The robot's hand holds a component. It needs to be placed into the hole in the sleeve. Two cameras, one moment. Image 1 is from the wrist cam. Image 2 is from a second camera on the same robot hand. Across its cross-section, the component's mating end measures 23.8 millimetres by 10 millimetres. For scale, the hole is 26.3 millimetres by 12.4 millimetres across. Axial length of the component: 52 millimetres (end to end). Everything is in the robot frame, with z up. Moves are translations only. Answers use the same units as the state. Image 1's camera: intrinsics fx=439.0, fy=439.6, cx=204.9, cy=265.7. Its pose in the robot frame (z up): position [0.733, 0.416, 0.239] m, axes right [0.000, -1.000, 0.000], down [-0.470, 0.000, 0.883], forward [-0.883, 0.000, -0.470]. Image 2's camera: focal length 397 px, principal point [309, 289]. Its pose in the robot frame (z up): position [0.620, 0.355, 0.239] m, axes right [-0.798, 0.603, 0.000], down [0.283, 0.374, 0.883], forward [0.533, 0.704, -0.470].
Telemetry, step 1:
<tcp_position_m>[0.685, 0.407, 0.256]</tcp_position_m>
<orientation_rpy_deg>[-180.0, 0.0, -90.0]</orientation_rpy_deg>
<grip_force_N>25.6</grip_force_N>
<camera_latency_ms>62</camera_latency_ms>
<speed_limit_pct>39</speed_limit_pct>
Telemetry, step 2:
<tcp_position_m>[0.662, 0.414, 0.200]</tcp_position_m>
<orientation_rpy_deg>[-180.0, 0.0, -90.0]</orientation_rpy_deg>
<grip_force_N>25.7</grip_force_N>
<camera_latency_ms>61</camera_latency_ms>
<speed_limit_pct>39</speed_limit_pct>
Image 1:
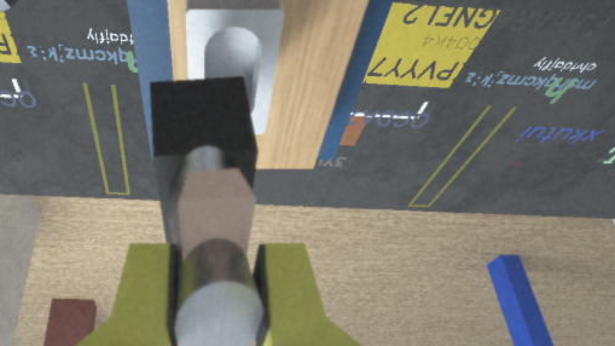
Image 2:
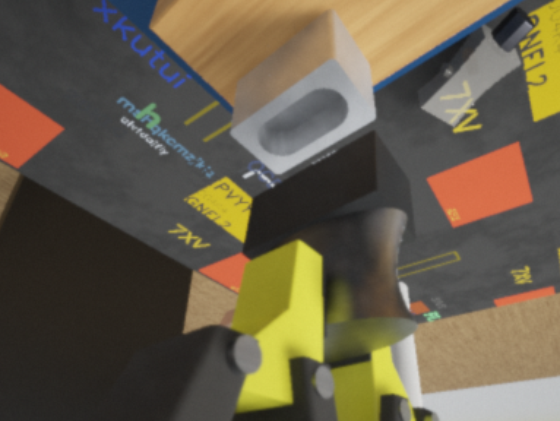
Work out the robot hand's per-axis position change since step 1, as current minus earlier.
[-0.023, 0.007, -0.056]
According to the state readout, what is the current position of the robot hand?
[0.662, 0.414, 0.200]
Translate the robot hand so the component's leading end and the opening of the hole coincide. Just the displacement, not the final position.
[0.003, -0.008, -0.008]
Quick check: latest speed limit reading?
39%
